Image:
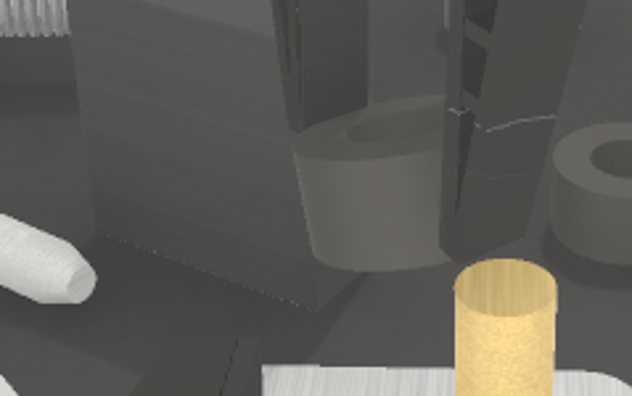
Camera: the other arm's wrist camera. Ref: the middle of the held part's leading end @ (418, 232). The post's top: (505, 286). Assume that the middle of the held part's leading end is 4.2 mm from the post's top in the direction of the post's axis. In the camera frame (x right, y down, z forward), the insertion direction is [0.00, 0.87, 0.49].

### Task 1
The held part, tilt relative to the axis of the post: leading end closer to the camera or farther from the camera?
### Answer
closer
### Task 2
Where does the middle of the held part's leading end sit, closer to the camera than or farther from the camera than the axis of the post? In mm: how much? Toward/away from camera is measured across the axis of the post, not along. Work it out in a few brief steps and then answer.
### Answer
Leading end at (418, 232), post at (505, 286)
Gap along the axis ≈ 4.2 mm
Pushed straight on, it lands at (418, 259)
Its miss has a component of 27.7 px farther from the camera
Scale that way ≈ 4.33 px/mm
Offset = 27.7 / 4.33 = 6.4 mm
Final answer: 6.4 mm farther
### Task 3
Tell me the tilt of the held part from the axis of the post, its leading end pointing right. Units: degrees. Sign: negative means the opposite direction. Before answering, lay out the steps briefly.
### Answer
Leading end at (418, 232)
10 mm back along its center line: (405, 159)
If it were straight, that would be at (417, 166)
The difference has a component of 12.1 px left
At about 7.81 px/mm, that's 12.1 / 7.81 = 1.5 mm
Its rear end leans asin(1.5 / 10) = 9° that way, so its leading end points right
Final answer: 9
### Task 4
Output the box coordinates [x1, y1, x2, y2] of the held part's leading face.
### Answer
[312, 195, 523, 273]
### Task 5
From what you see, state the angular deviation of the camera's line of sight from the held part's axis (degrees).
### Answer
71
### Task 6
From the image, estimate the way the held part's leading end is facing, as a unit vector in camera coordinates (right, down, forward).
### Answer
[0.16, 0.95, 0.27]
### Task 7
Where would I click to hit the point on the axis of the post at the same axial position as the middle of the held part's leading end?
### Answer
(505, 259)
